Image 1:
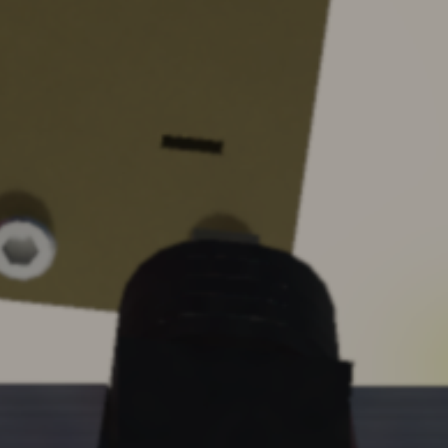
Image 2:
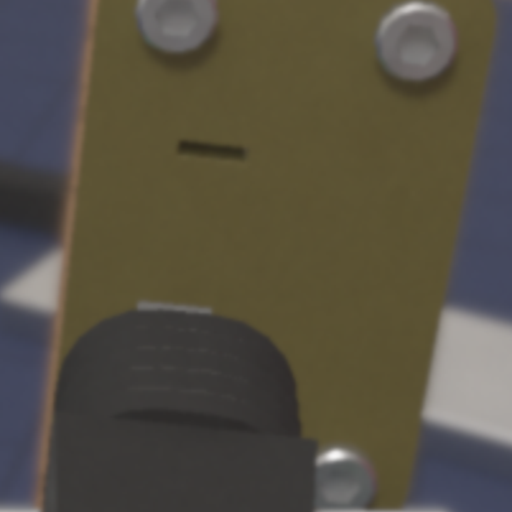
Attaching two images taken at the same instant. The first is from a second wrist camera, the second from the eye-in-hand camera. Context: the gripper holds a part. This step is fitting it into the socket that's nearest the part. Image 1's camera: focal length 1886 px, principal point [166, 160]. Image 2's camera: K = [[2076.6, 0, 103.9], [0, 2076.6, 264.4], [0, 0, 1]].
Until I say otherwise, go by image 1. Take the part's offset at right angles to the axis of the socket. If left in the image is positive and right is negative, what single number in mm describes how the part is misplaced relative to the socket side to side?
-2.5 mm
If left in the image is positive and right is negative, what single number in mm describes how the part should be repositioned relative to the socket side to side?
+2.5 mm
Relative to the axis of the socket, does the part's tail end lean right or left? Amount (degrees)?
left, 0.5°
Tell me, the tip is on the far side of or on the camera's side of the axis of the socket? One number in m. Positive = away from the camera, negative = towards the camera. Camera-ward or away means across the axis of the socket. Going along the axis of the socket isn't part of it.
-0.0023
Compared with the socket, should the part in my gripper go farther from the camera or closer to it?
It should go farther from the camera.
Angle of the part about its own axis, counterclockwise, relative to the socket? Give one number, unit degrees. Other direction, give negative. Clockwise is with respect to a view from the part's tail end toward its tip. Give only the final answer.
0.5
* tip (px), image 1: [225, 235]
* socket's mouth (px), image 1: [191, 144]
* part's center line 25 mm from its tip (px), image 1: [224, 424]
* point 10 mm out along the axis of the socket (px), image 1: [190, 193]
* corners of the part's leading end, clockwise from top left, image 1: [193, 227], [259, 234], [257, 243], [191, 236]
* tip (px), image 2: [174, 310]
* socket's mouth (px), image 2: [212, 152]
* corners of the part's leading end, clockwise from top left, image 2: [138, 301], [211, 308], [210, 319], [137, 311]
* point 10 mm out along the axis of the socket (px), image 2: [214, 202]
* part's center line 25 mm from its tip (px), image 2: [174, 510]
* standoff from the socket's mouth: 0.0225 m
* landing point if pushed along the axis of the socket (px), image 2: [176, 181]
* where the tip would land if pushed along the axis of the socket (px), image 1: [223, 117]
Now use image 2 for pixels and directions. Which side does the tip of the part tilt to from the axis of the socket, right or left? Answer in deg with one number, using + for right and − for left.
-0.5
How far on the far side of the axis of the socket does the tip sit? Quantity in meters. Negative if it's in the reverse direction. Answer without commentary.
0.0022
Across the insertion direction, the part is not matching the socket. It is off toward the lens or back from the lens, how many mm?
Back from the lens, 2.2 mm.
